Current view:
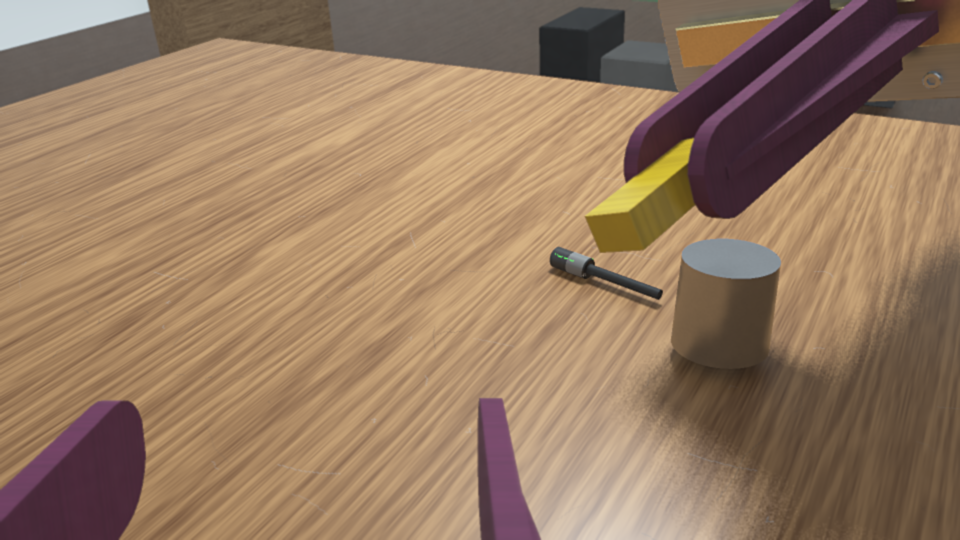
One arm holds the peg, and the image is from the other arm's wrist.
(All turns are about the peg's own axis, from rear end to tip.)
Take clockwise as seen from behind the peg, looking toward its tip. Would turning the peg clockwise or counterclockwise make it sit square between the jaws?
Counterclockwise
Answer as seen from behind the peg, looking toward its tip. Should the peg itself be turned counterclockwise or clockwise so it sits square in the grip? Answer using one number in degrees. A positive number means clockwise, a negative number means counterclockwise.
-9
